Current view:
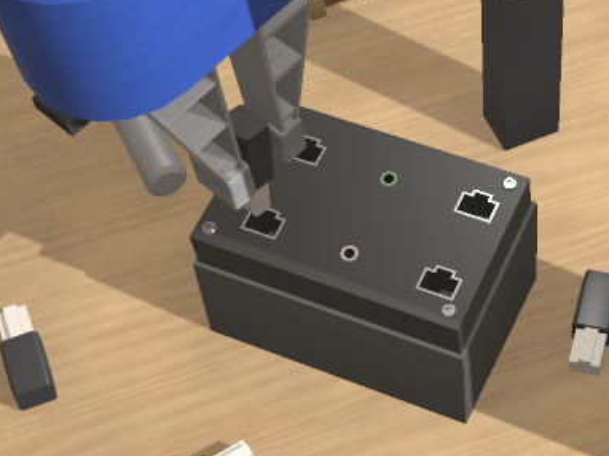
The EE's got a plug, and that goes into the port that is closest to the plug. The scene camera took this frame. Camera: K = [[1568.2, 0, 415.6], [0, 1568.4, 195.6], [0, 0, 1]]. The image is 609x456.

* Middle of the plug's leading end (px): (252, 203)
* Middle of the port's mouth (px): (263, 223)
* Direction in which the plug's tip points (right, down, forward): [-0.01, 0.67, 0.75]
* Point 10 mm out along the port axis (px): (258, 208)
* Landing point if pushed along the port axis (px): (257, 221)
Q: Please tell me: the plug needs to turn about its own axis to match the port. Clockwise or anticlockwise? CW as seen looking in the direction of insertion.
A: Anticlockwise
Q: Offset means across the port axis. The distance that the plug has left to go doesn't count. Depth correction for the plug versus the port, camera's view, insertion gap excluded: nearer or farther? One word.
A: nearer
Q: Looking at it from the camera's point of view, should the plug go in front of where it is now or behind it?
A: front
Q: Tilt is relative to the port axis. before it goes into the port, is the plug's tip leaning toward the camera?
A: yes
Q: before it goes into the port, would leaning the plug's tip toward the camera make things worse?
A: yes
